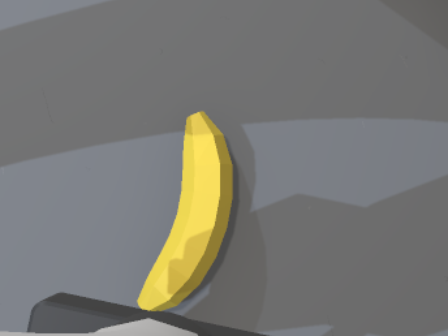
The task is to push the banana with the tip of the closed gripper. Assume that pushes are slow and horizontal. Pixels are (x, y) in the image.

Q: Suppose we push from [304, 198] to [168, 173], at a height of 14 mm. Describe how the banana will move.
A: It slides, and turns counterclockwise by about 40° (seen from above).
